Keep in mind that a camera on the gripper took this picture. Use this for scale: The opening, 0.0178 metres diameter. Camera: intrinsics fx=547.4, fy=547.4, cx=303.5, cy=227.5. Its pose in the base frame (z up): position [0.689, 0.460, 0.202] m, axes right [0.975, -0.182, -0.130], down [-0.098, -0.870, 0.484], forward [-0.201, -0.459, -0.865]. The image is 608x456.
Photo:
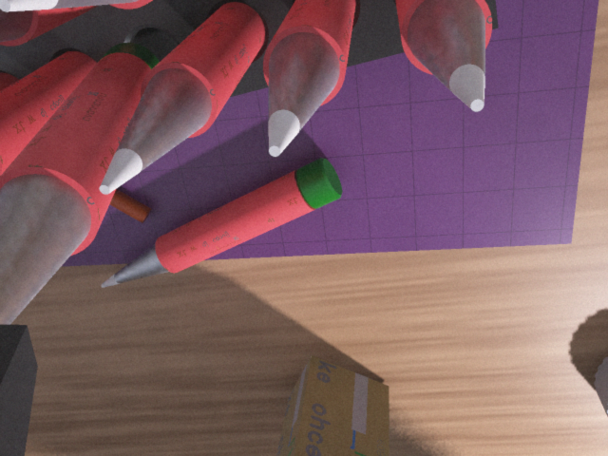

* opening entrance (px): (153, 56)
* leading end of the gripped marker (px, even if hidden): (132, 72)
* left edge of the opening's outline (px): (127, 56)
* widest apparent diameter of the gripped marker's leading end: 57 px
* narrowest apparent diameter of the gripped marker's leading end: 49 px
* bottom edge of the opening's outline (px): (157, 83)
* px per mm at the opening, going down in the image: 3.1
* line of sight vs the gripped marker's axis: 20 degrees
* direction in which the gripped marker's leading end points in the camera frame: [-0.09, -0.53, 0.85]
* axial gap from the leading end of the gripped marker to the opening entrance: 21 mm
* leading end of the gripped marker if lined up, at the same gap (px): (129, 77)
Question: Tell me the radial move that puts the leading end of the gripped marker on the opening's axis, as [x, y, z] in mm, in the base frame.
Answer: [-1.8, -1.4, -0.1]
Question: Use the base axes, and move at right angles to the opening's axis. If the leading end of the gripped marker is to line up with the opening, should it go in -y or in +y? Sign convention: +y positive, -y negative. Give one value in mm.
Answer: -1
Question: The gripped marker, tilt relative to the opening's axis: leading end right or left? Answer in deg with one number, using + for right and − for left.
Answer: -11
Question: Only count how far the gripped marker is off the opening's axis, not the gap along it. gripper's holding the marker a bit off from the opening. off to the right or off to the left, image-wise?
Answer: to the right
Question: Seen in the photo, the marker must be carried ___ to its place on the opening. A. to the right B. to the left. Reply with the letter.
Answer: B
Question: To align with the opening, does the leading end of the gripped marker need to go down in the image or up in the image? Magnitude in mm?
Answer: 2 mm down
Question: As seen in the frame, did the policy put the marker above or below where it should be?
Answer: Above
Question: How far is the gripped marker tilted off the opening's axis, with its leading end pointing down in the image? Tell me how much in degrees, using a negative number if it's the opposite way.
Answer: 2
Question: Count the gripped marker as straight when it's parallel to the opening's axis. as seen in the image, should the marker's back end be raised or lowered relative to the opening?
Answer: it should be lowered.
